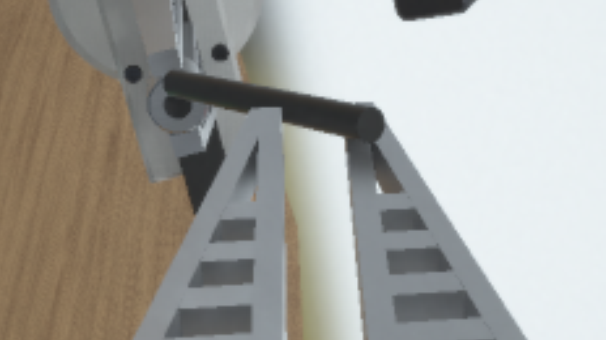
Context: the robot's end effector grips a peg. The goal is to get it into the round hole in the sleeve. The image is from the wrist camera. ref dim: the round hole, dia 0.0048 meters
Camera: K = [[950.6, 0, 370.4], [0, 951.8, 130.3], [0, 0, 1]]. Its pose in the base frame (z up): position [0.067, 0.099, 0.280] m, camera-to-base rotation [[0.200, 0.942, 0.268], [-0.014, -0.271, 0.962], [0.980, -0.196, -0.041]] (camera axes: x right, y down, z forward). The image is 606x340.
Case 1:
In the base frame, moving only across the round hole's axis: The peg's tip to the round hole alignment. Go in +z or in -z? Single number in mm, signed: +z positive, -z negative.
-0.6
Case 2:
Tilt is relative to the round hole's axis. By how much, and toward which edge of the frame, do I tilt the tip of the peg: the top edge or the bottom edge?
2° toward the top edge
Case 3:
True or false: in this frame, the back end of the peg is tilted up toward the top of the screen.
True
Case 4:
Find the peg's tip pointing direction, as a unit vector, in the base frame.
[-0.06, 0.78, -0.63]
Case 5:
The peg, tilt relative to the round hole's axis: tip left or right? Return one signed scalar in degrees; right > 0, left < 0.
-27
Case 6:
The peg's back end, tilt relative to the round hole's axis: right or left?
right
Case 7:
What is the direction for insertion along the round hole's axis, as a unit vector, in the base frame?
[0.00, 0.98, -0.21]
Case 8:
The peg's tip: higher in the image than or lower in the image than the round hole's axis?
higher
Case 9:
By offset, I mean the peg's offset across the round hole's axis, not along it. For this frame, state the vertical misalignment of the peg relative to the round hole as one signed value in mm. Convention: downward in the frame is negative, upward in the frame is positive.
+4.5 mm
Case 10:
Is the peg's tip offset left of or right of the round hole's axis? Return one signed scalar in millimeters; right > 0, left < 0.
-0.3
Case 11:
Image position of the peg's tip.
[175, 83]
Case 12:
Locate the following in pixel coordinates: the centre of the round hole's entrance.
[177, 105]
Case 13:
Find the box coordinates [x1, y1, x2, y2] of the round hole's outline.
[163, 91, 192, 118]
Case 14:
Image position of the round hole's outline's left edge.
[163, 105]
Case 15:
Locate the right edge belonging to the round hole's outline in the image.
[192, 104]
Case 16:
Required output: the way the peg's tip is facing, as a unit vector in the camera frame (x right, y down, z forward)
[-0.64, -0.14, 0.76]
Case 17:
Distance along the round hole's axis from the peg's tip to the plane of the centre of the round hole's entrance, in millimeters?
Unclear from nearly end-on: roughly 0 to 11 mm. A look from the side would help.
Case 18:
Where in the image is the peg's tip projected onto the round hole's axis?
[178, 110]
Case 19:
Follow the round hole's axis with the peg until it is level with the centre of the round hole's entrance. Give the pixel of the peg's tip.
[174, 78]
